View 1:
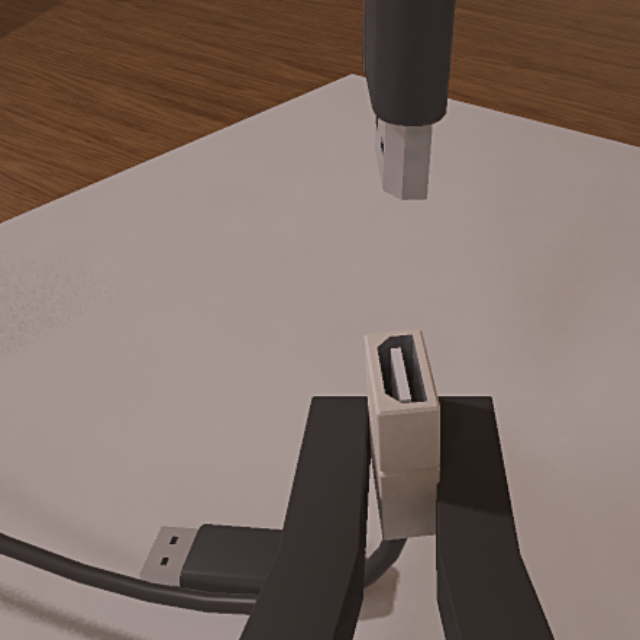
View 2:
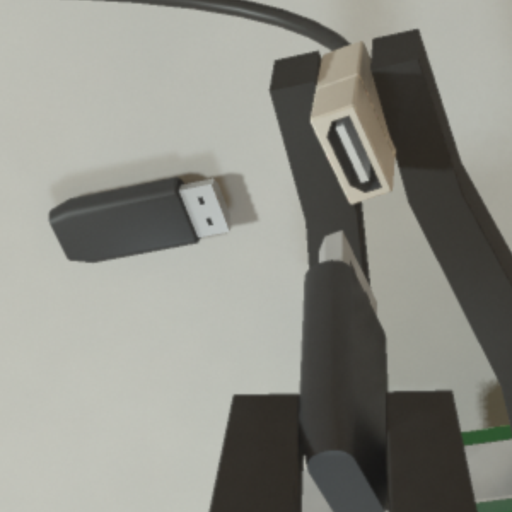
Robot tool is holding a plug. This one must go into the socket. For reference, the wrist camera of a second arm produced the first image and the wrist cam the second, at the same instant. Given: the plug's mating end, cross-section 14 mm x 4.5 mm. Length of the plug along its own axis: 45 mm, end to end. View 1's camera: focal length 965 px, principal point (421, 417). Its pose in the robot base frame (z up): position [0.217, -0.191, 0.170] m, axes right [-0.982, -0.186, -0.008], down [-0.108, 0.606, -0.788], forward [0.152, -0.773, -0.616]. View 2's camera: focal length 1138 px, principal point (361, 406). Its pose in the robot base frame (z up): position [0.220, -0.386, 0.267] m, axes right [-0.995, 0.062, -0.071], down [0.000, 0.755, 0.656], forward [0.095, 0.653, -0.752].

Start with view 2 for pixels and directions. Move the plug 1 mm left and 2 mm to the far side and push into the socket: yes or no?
No. That move goes the wrong way. Tilt the plug's rear end 4 deg left, pivoting on its leading end. Move the plug 1 mm left and 2 mm to the near side. Then push it straight in.
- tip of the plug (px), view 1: (398, 169)
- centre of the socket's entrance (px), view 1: (400, 368)
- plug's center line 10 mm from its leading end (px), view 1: (403, 80)
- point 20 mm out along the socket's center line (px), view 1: (396, 233)
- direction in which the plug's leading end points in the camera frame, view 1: [-0.06, 0.75, 0.66]
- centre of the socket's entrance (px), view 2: (352, 156)
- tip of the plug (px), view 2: (346, 270)
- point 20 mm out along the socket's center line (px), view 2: (343, 224)
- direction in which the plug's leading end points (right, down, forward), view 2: [-0.01, -0.69, 0.73]
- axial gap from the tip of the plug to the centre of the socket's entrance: 29 mm
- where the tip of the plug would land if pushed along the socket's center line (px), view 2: (358, 167)
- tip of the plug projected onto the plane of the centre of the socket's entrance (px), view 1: (404, 378)
